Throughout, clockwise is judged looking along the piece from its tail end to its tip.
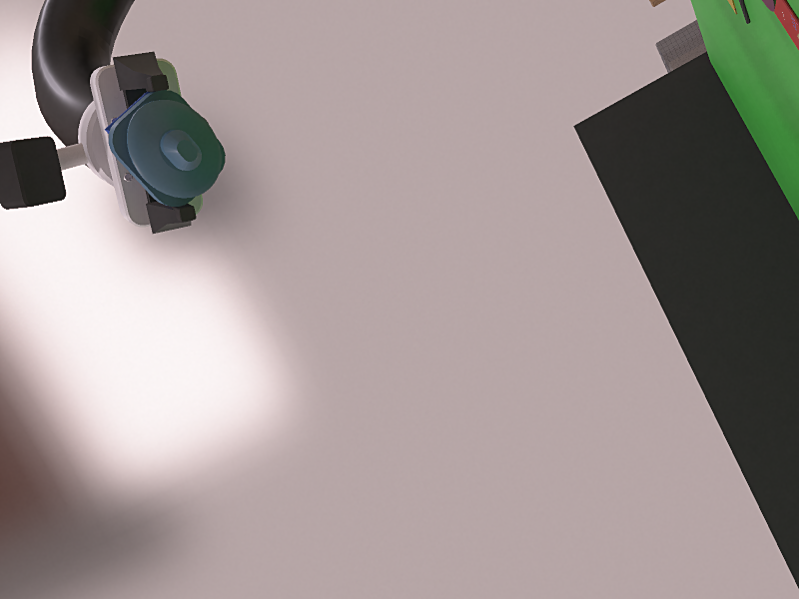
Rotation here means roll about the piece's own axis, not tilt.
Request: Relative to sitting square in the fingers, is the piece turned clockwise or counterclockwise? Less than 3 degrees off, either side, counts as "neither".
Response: clockwise
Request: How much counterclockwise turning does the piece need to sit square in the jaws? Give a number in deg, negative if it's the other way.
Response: 30
